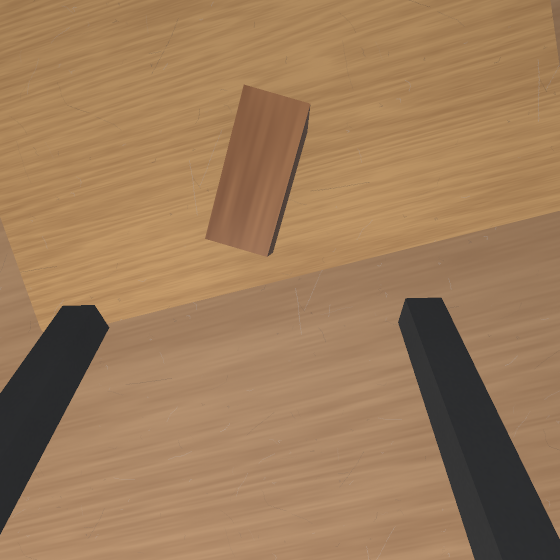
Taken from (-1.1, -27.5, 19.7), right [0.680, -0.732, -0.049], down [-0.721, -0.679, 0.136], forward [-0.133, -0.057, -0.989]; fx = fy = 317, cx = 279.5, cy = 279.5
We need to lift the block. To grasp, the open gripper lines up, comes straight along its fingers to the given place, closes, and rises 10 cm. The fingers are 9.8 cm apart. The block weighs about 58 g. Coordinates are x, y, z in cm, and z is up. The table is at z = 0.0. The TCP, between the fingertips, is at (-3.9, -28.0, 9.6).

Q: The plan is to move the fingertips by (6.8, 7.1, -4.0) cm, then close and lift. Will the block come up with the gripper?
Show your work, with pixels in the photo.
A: Open fingertips: (130, 62) and (366, 48)
Their height above the table: 5.5 cm
Way in: clear.
Between the pads: nothing. They close 1.9 cm to the side of it.
Answer: No

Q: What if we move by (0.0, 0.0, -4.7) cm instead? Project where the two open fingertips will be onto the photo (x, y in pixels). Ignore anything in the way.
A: (161, 290) and (367, 285)

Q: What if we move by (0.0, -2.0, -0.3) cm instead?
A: (151, 349) and (439, 345)

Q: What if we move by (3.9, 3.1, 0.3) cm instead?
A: (98, 156) and (427, 141)

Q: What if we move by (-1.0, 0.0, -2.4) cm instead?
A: (124, 316) and (363, 312)
